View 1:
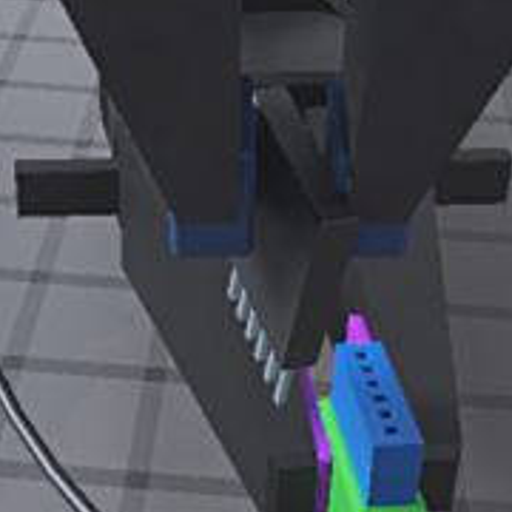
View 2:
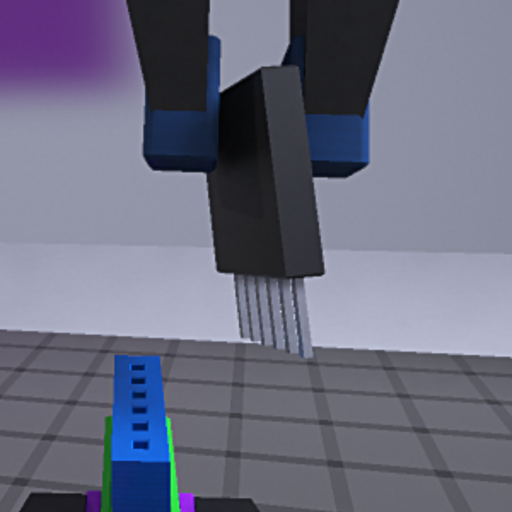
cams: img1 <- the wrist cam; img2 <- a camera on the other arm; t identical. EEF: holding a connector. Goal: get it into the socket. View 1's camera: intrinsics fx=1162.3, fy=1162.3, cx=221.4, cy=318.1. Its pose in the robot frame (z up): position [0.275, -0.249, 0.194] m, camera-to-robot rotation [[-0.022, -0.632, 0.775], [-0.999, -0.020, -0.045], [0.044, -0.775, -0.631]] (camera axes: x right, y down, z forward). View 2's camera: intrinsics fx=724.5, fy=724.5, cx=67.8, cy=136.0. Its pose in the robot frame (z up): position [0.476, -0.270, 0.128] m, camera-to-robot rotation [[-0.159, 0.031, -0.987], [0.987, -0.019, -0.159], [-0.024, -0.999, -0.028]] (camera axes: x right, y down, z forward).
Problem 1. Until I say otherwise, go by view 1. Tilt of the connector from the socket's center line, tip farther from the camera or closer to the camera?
farther
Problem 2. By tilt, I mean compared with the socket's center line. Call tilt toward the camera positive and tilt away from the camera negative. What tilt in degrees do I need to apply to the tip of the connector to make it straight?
+17°
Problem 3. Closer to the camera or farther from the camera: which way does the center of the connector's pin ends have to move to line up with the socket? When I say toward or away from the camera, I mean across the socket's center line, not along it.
farther
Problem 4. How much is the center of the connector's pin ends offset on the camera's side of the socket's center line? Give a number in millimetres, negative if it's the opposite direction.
4
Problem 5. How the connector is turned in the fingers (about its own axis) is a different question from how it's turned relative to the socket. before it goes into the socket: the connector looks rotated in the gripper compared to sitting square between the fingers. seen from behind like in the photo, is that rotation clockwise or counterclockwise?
counterclockwise
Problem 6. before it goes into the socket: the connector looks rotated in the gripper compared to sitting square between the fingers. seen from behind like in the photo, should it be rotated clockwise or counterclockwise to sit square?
clockwise
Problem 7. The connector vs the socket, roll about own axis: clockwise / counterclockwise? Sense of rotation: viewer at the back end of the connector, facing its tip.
counterclockwise
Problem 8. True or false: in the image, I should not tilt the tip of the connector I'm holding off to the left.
True
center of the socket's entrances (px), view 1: [377, 390]
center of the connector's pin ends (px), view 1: [255, 346]
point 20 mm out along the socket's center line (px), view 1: [390, 254]
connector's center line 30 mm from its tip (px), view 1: [297, 166]
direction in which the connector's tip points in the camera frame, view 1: [-0.13, 0.66, 0.74]
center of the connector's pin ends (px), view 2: [273, 346]
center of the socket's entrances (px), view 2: [138, 401]
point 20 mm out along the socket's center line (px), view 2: [137, 248]
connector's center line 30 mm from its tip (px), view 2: [244, 104]
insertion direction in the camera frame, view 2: [0.03, 0.98, 0.18]
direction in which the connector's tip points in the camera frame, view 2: [0.08, 0.99, -0.14]
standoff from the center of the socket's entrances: 8 mm
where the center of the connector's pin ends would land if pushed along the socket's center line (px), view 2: [271, 403]
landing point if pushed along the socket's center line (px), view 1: [253, 396]
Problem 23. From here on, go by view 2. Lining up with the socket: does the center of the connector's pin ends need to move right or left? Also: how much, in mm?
left, 16 mm
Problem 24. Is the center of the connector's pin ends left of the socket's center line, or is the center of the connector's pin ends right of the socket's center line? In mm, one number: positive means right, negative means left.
16
